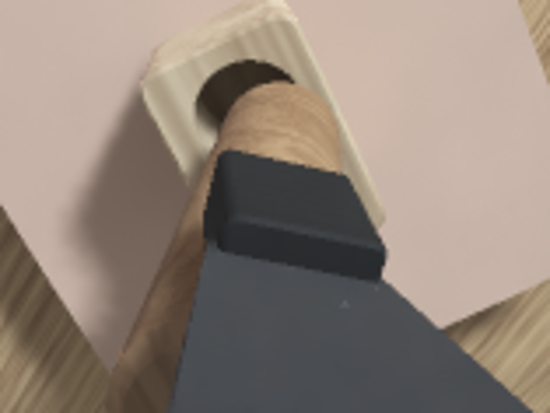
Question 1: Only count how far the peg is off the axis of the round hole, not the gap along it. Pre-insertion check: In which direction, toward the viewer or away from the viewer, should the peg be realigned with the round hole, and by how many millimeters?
Toward the viewer, 2.9 mm
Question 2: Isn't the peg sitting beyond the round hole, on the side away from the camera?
Yes
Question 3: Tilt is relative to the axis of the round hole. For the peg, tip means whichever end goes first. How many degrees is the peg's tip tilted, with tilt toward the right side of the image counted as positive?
7°
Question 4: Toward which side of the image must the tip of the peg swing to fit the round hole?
Left
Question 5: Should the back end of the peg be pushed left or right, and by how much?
Right, 7°
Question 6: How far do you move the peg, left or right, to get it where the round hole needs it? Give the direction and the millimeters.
5.8 mm left
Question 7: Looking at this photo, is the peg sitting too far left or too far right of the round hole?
It's sitting too far right.
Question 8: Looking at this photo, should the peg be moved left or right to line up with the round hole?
It should be moved left.
